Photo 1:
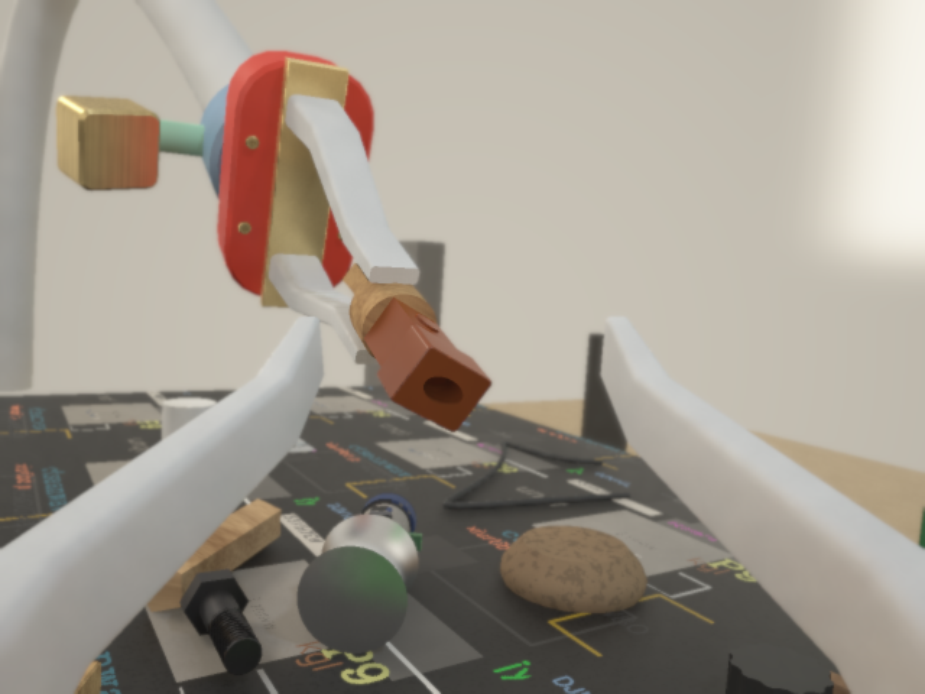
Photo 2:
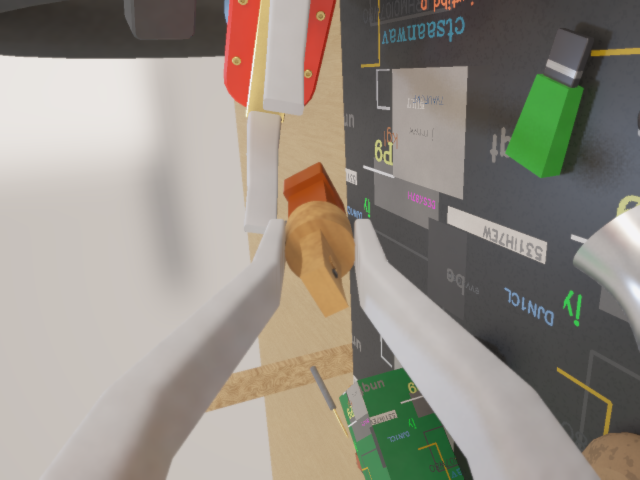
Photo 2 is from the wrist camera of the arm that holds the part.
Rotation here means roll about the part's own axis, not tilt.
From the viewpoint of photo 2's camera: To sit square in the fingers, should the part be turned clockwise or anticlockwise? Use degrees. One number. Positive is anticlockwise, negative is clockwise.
-27
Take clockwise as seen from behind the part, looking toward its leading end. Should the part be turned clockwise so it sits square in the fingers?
yes
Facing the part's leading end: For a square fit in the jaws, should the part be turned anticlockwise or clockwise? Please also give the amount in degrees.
27° anticlockwise
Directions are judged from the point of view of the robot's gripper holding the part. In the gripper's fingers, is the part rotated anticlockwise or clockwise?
anticlockwise
